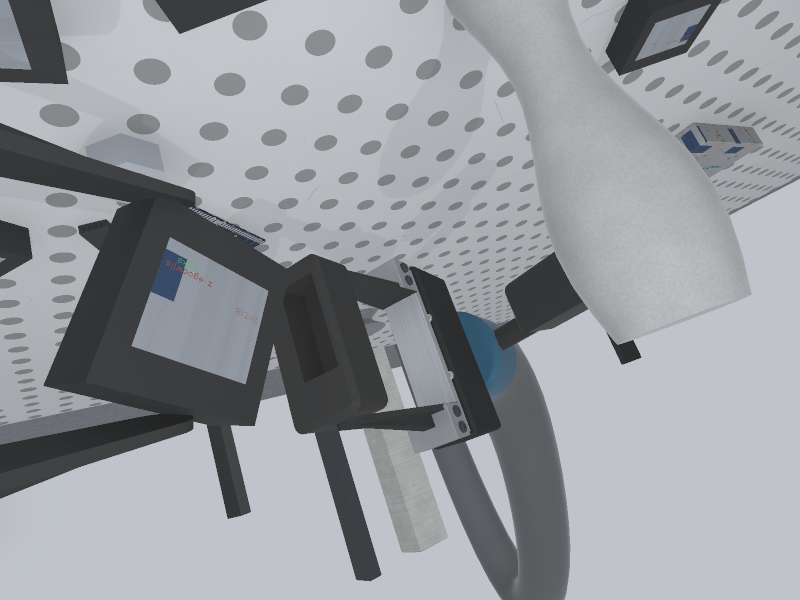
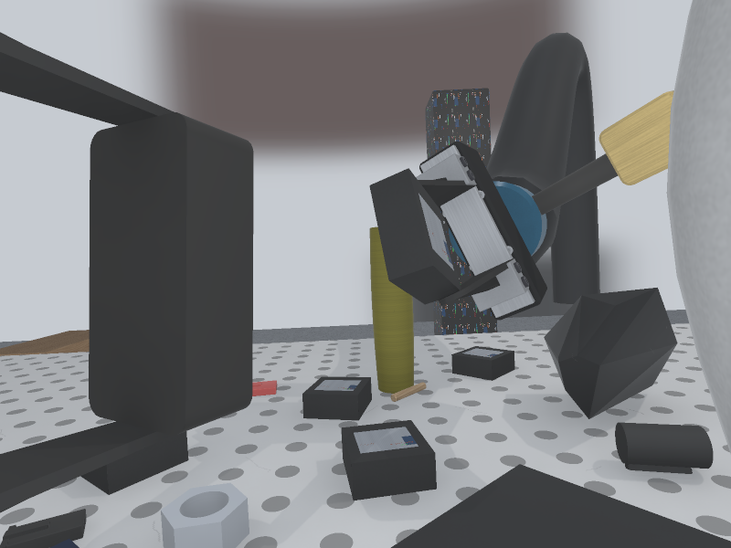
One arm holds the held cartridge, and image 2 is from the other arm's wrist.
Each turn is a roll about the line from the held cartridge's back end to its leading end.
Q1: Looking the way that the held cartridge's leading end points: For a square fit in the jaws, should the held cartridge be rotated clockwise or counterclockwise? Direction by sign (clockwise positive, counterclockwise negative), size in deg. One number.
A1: 8
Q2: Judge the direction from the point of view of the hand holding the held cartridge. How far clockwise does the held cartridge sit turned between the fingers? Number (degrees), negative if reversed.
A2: -8
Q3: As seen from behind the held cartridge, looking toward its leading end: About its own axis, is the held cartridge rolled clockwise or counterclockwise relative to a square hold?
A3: counterclockwise
